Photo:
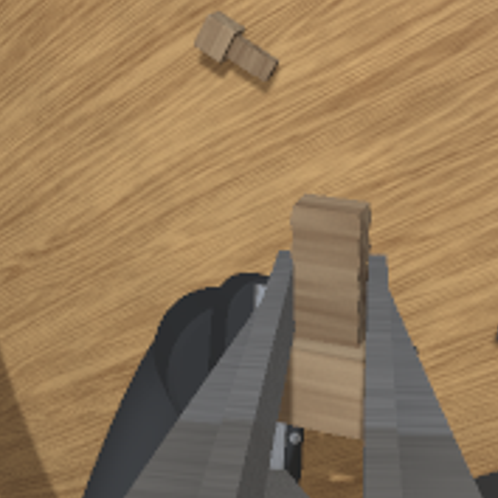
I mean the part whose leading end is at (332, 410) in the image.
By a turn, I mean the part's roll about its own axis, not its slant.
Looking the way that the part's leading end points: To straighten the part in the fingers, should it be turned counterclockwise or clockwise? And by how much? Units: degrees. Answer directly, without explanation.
counterclockwise, 15°
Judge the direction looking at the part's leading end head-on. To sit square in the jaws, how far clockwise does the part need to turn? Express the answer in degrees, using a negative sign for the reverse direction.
15
